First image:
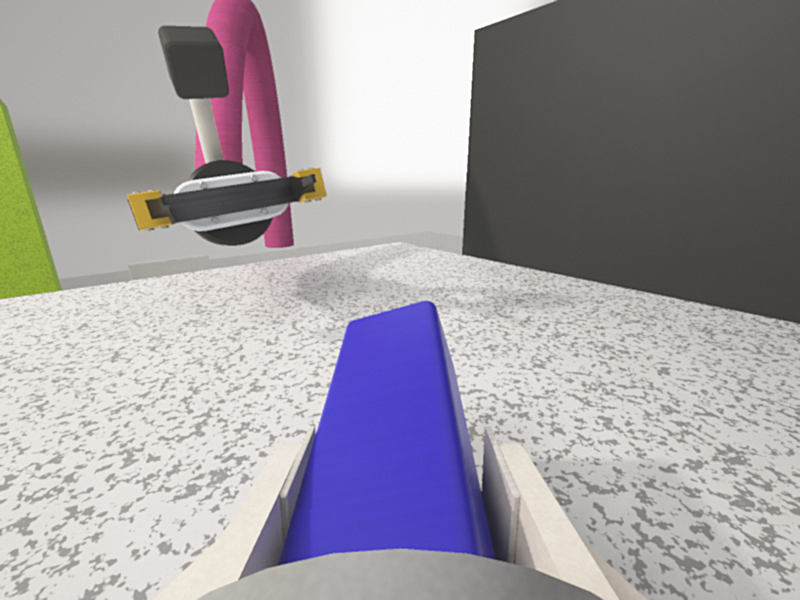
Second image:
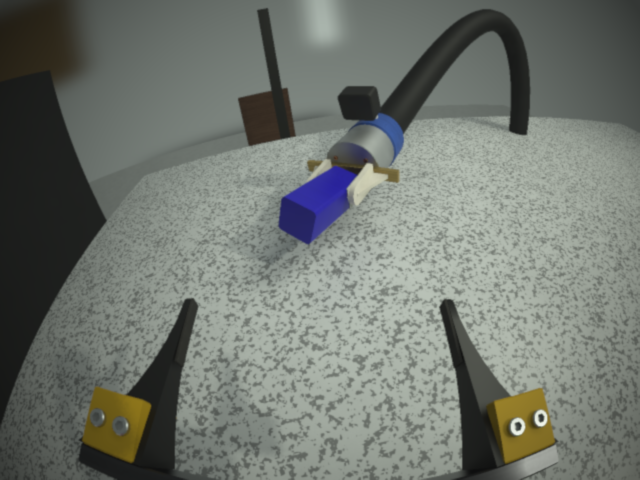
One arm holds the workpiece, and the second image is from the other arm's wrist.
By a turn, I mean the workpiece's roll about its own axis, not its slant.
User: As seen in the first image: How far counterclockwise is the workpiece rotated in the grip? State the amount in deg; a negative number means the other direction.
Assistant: 17
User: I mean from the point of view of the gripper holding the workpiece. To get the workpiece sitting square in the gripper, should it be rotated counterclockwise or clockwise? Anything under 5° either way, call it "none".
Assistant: Clockwise
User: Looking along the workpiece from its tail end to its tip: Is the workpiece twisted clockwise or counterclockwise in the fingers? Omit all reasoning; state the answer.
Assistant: Counterclockwise
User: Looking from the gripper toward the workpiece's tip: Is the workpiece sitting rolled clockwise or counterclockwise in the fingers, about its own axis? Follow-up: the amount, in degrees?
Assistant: 17° counterclockwise
